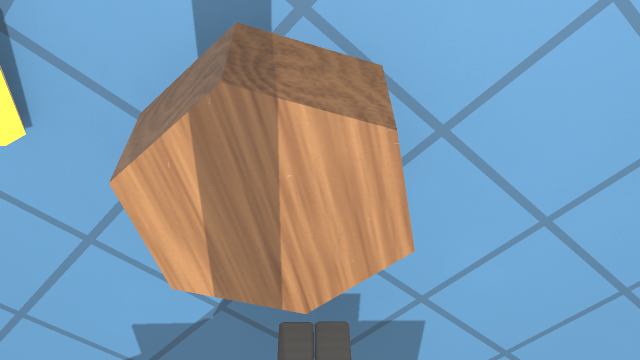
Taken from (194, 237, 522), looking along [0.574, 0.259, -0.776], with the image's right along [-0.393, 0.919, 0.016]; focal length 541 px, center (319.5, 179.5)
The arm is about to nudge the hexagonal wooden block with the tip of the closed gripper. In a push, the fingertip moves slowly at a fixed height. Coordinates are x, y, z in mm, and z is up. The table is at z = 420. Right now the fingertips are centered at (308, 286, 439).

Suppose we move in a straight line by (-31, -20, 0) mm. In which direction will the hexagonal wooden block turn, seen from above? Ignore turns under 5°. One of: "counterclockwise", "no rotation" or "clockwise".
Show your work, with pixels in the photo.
The push goes from (314, 349) to (285, 254).
In the photo, it goes mostly up.
The center of mass is at (274, 180). Projected to the push's height, it's at (272, 202).
The push's line passes through the center of mass.
Pushing up, through the center of mass, slides it with almost no turn.
Answer: no rotation

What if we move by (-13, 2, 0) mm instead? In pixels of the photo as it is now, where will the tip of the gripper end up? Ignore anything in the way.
(342, 323)
